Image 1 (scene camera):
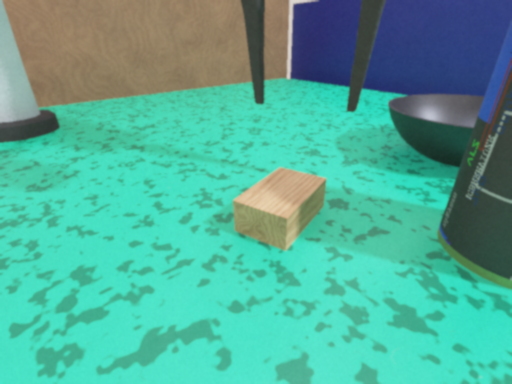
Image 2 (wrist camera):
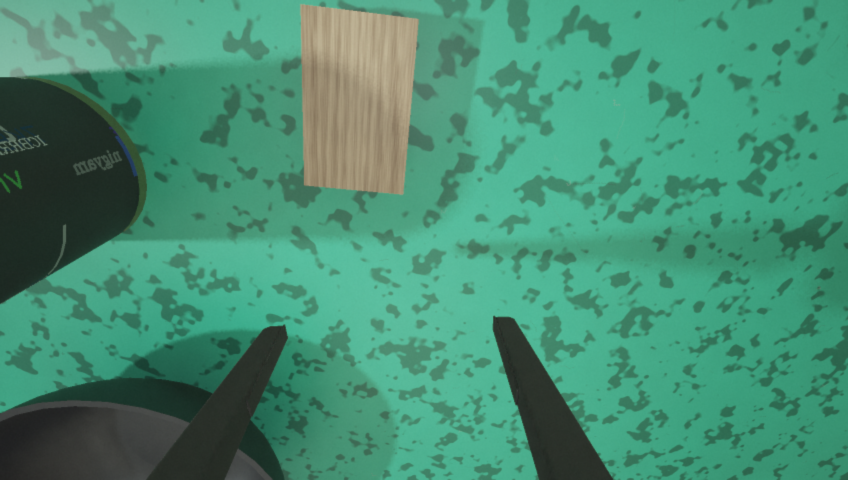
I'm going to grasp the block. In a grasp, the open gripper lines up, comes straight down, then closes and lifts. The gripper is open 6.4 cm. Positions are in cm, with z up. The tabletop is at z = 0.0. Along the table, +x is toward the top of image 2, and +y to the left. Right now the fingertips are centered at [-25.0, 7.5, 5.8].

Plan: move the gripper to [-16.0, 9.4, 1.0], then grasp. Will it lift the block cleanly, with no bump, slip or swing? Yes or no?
No

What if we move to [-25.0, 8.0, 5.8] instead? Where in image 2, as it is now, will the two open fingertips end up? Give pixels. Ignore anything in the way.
[272, 331] and [478, 322]
